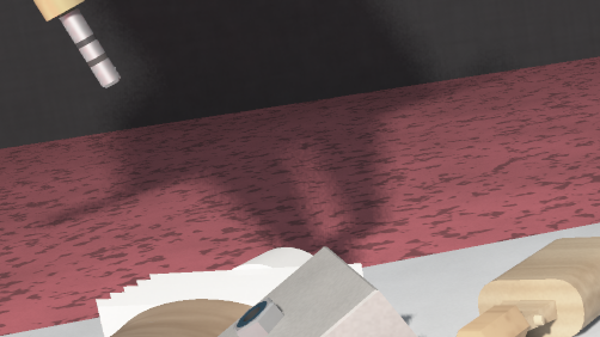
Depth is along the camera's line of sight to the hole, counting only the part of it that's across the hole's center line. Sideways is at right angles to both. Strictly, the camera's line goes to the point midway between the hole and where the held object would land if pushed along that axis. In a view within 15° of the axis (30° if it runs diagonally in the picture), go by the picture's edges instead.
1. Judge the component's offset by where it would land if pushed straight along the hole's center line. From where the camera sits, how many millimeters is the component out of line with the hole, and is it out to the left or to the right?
8.1 mm, to the right
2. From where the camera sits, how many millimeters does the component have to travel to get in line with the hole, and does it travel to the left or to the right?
8.1 mm, to the left
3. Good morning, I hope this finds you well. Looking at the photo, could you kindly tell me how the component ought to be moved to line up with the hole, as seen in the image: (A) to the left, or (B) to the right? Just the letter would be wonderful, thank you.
A
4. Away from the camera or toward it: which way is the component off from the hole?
away
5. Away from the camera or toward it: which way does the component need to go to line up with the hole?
toward
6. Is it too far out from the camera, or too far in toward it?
Too far out from the camera, 2.9 mm.
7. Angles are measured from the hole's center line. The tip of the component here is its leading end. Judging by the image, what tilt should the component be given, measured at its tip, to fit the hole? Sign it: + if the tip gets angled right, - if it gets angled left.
9°
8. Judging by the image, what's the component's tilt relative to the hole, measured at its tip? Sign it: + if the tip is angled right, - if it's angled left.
-9°
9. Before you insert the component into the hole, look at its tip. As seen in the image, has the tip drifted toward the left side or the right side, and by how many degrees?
The left side, 9 degrees
